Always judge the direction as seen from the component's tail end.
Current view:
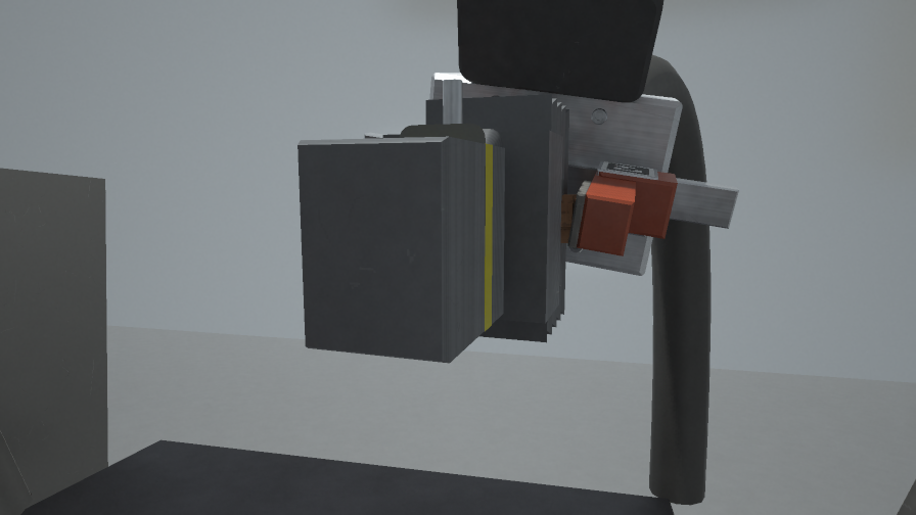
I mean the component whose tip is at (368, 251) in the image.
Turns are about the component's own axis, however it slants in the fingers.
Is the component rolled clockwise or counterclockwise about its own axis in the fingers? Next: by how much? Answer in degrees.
Clockwise, 8.9°
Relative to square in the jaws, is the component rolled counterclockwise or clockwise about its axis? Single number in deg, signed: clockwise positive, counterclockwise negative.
8.9
